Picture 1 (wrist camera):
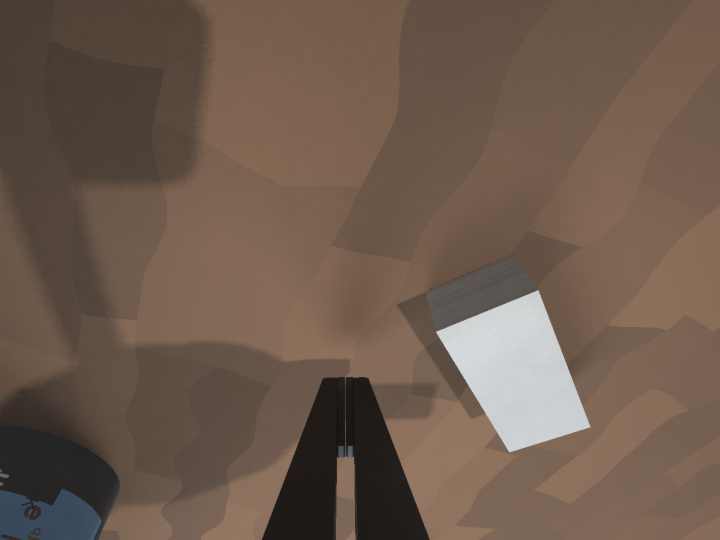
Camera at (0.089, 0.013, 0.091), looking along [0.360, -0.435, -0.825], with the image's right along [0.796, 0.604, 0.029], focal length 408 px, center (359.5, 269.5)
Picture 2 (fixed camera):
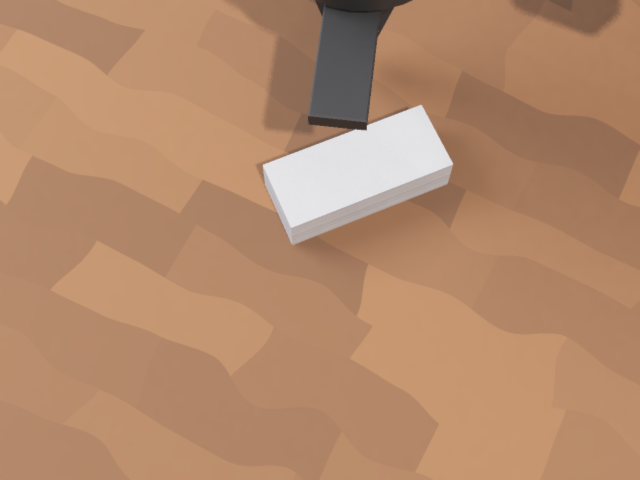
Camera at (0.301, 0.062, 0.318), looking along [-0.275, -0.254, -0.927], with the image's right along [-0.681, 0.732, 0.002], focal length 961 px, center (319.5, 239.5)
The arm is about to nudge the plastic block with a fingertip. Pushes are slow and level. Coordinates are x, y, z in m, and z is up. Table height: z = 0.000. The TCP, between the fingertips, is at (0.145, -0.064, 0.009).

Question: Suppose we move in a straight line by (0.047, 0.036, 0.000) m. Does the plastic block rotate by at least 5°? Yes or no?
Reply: Yes

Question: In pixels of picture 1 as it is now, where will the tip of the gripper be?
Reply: (543, 377)

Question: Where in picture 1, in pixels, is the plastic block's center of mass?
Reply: (511, 363)

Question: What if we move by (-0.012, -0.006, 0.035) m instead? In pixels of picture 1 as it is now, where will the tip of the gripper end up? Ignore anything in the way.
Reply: (285, 499)

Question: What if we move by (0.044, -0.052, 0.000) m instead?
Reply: (357, 498)

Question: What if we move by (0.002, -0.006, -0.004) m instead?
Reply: (340, 385)

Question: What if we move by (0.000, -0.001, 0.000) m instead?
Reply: (344, 383)
